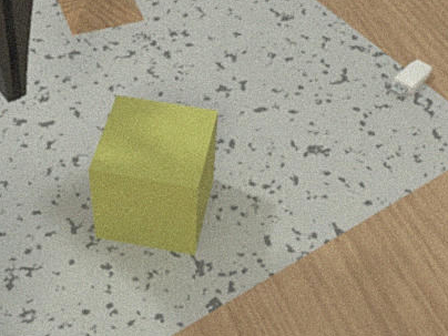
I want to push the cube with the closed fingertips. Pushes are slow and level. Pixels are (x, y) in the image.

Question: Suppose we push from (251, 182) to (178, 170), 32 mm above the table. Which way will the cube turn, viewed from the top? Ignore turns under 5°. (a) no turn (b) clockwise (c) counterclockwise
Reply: a
